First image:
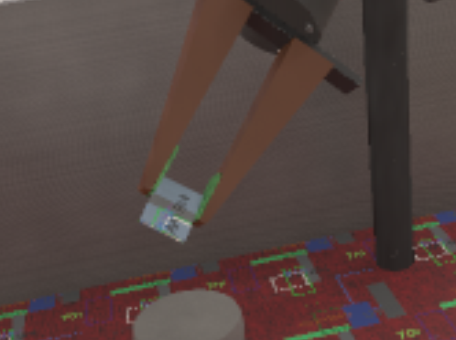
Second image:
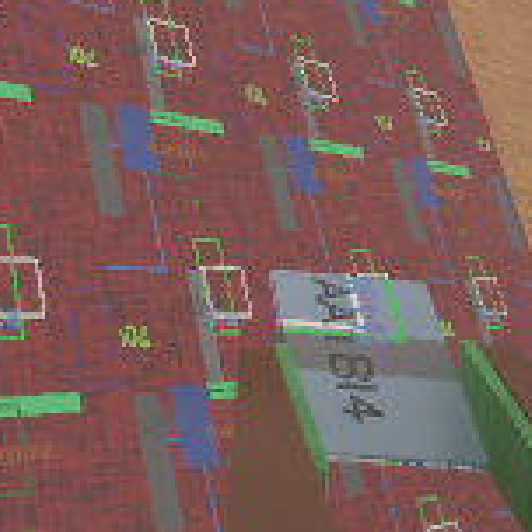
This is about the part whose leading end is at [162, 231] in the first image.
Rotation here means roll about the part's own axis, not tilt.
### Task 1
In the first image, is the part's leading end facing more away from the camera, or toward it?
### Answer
Toward
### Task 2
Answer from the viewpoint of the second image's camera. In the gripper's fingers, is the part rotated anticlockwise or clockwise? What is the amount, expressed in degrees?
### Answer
8° clockwise
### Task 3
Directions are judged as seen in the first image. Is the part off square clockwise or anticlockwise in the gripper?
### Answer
Anticlockwise
